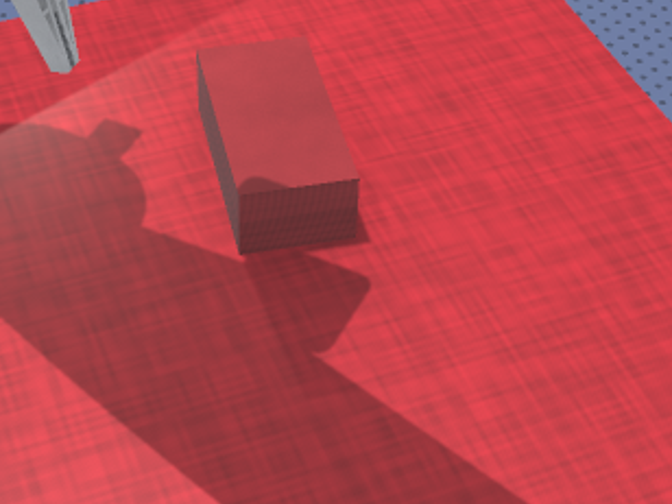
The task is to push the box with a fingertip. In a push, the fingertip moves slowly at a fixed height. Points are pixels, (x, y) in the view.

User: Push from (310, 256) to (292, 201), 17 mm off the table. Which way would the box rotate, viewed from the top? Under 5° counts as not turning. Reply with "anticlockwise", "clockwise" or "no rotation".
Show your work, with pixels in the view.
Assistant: In the view, it goes mostly up.
The center of mass is at (273, 141).
The push's line passes through the center of mass.
Pushing up, through the center of mass, slides it with almost no turn.
Answer: no rotation
